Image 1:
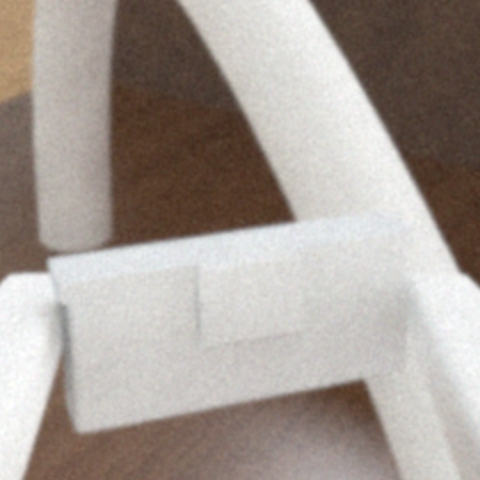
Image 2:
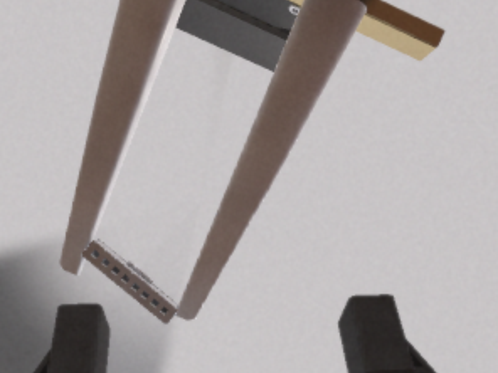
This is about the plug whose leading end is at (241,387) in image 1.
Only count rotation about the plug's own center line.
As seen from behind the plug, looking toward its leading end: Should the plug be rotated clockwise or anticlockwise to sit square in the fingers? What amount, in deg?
clockwise, 18°
